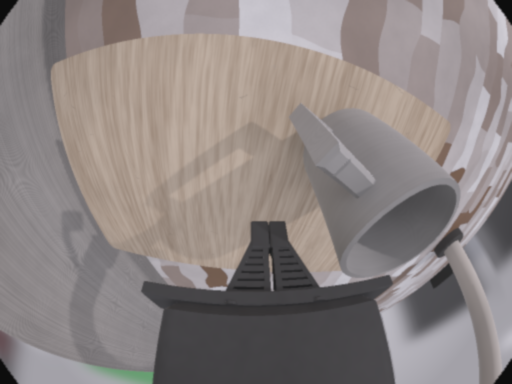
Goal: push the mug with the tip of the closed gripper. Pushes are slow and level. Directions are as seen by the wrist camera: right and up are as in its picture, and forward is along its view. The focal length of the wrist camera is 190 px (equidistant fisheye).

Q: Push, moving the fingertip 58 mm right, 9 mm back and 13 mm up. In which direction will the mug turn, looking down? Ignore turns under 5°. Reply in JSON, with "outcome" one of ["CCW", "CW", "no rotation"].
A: {"outcome": "no rotation"}

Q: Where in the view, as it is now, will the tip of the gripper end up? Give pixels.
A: [366, 203]

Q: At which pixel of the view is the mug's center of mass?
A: [364, 176]
